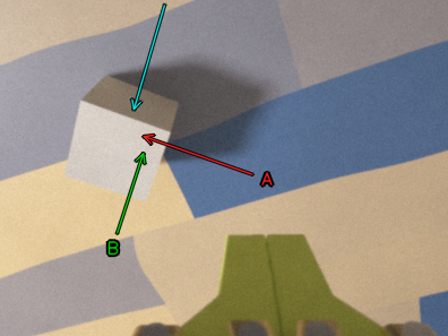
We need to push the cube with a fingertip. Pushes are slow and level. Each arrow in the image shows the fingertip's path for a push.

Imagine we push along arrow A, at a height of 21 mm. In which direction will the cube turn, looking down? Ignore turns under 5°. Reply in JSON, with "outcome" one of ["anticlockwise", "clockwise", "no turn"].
{"outcome": "anticlockwise"}
